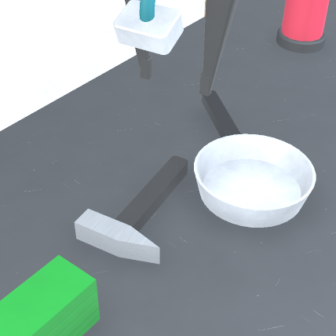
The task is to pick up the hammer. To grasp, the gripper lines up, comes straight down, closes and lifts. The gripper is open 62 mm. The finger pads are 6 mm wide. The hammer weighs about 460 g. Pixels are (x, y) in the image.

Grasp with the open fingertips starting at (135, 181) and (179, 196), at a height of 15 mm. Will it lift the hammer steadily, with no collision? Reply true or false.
false
